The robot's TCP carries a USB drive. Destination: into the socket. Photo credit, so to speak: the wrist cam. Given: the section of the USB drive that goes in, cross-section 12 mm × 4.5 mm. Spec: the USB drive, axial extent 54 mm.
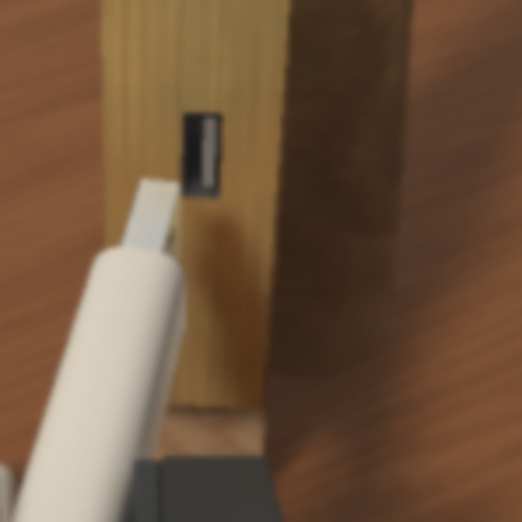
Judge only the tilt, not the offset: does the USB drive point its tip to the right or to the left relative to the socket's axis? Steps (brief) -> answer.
Tip at (161,218)
30 mm back along its center line: (105,420)
If it were straight, that would be at (141,395)
The difference has a component of 34.0 px to the left
At about 10.17 px/mm, that's 34.0 / 10.17 = 3.3 mm
Its rear end leans asin(3.3 / 30) = 6° that way, so its tip points to the right
Final answer: Right
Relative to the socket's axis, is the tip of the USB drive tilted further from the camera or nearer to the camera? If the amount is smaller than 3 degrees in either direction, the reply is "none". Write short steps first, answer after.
If it were straight, the USB drive would be seen about 35° from end-on
It's seen about 44° from end-on
Its rear end leans 44 - 35 = 9° further from the camera, so its tip points nearer to the camera
Final answer: Nearer
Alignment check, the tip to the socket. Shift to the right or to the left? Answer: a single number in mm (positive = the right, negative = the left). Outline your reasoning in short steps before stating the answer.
Tip at (161,218), socket at (201,156)
Gap along the axis ≈ 11.4 mm
Pushed straight in, it lands at (167,165)
Its miss has a component of 32.9 px to the left
Scale that way ≈ 8.16 px/mm
Offset = 32.9 / 8.16 = 4.0 mm
Final answer: 4.0
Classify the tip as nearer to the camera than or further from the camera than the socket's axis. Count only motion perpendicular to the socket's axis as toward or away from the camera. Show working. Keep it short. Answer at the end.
Tip at (161,218), socket at (201,156)
Gap along the axis ≈ 11.4 mm
Pushed straight in, it lands at (167,165)
Its miss has a component of 12.1 px further from the camera
Scale that way ≈ 6.86 px/mm
Offset = 12.1 / 6.86 = 1.8 mm
Final answer: Further
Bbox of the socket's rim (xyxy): [180, 111, 223, 199]
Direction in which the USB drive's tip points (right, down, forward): [0.20, -0.65, 0.74]
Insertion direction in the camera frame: [0.08, -0.55, 0.83]
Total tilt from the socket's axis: 10 degrees
